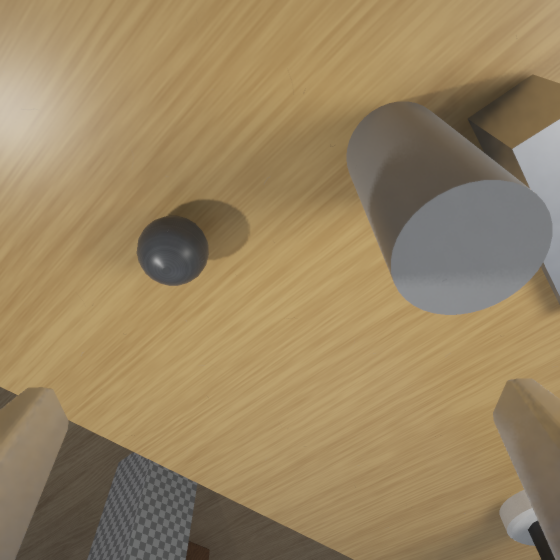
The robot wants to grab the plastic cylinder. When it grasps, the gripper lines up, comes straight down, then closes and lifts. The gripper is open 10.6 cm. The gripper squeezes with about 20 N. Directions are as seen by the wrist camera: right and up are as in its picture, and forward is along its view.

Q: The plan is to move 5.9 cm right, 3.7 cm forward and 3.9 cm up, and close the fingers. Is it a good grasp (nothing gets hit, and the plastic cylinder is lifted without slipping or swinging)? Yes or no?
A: Yes

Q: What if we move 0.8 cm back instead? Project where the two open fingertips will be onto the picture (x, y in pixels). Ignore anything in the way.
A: (43, 415) and (517, 407)

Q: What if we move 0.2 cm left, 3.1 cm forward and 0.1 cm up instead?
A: (108, 373) and (442, 367)
